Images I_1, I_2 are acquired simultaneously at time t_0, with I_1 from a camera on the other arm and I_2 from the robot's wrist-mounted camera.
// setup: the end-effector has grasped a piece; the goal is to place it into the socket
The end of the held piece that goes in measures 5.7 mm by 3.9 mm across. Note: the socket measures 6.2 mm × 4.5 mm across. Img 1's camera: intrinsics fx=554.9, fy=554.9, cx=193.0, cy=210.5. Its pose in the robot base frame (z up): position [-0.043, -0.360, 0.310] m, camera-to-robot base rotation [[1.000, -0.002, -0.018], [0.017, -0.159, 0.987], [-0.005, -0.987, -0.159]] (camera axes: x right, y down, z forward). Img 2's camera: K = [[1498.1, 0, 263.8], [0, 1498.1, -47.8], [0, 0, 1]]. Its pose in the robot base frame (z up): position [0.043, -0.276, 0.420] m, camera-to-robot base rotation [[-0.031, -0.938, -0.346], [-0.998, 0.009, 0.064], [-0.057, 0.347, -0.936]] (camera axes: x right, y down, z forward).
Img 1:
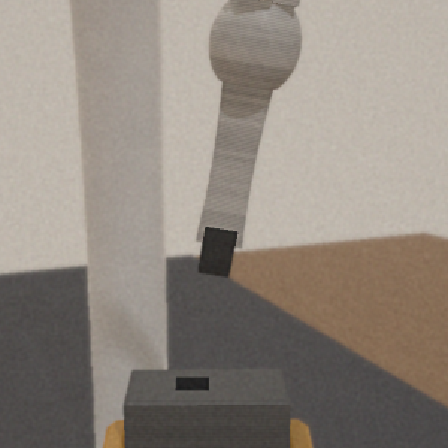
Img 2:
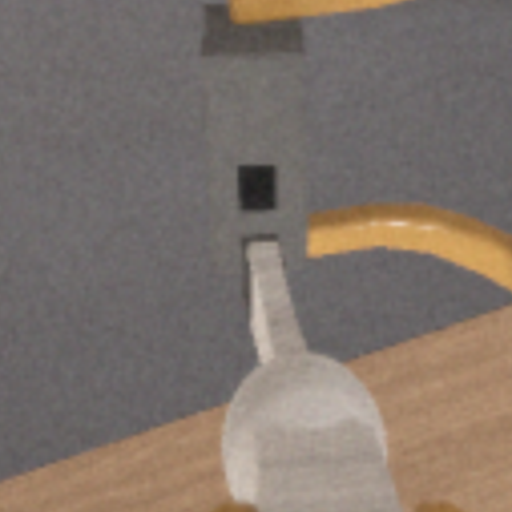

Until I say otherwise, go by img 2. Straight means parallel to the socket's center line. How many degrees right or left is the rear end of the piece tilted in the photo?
5° right.

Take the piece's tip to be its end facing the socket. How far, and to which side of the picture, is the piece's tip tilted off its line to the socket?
5° to the left

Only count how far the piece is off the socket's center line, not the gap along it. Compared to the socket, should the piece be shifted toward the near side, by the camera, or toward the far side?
Toward the far side, 4 mm.

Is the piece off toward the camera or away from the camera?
toward the camera

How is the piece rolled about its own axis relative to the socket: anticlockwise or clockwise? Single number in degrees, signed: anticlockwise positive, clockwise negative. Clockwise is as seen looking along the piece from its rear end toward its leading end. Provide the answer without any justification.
-1

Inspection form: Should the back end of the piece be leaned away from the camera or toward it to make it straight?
The back end should be leaned 10° away from the camera.

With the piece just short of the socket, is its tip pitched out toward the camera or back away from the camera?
Back away from the camera
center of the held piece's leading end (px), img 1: (213, 271)
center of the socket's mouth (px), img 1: (192, 383)
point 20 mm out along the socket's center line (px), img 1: (190, 282)
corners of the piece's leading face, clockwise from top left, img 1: (198, 264), (228, 269), (229, 278), (197, 273)
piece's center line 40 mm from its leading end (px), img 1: (255, 37)
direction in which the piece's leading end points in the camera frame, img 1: [-0.15, 0.94, 0.31]
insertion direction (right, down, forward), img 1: [0.02, 0.97, 0.24]
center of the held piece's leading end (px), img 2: (258, 259)
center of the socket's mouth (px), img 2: (257, 188)
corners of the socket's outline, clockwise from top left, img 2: (237, 165), (275, 164), (276, 210), (239, 211)
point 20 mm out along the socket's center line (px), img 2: (260, 281)
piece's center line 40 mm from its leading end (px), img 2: (305, 454)
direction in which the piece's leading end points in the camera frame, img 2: [-0.10, -0.19, 0.98]
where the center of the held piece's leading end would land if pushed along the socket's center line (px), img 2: (255, 157)
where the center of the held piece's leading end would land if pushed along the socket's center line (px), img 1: (214, 383)

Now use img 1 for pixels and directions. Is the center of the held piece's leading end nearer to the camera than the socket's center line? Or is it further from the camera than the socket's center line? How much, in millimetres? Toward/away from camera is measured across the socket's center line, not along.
0 mm
